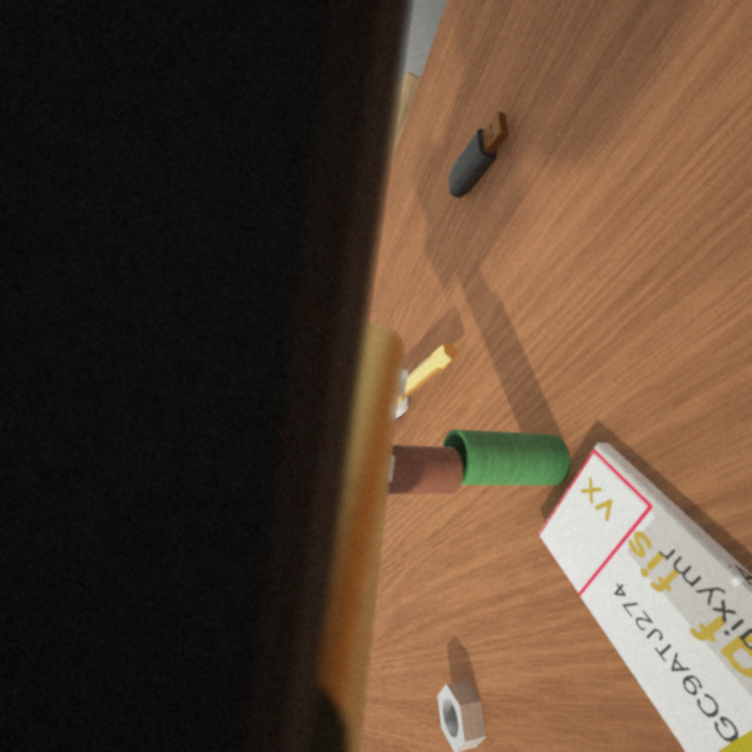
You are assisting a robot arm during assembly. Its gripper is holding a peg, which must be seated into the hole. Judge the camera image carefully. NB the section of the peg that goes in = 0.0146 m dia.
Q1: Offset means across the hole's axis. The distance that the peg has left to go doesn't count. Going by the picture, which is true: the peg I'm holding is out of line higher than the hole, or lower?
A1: lower
